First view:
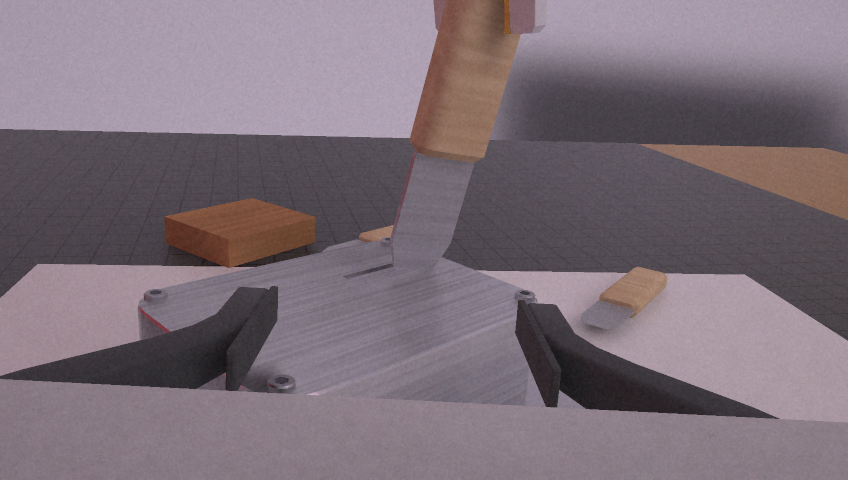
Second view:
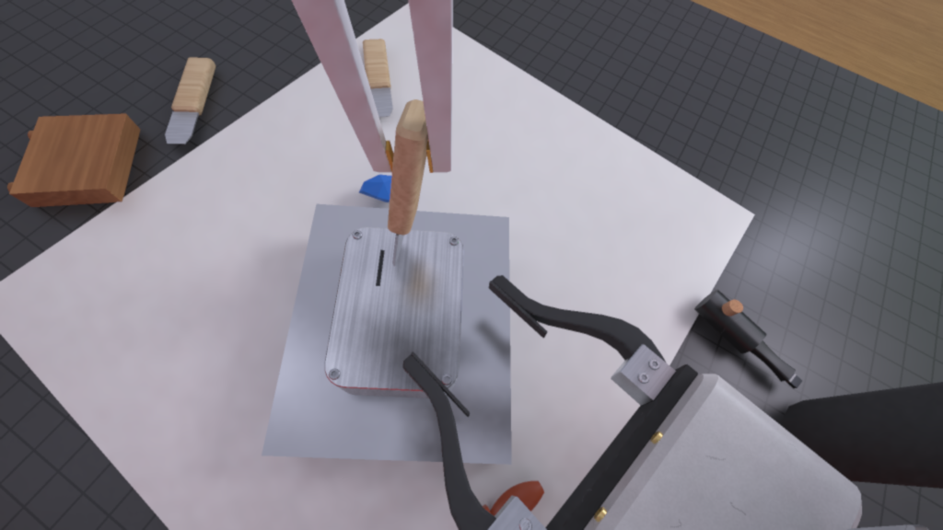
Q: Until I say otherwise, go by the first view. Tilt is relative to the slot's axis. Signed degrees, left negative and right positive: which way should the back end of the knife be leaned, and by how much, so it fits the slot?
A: -11°

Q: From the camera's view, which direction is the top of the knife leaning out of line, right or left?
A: Right

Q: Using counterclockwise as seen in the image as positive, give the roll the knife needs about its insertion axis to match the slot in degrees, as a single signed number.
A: 9

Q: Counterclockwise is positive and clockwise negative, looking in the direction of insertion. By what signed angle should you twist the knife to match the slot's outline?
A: +9°

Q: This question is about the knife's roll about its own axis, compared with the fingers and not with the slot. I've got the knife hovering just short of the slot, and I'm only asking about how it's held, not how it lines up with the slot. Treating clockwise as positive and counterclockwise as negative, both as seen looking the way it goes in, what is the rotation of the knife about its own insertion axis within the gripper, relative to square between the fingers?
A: 9°

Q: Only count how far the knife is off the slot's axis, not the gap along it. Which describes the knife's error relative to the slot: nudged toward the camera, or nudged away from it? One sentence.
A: It's nudged toward the camera.

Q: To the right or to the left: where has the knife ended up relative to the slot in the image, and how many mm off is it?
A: To the right, 10.2 mm

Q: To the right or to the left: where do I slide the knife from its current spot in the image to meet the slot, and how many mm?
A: To the left, 10.2 mm

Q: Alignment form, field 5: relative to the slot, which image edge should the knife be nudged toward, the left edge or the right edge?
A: Left edge
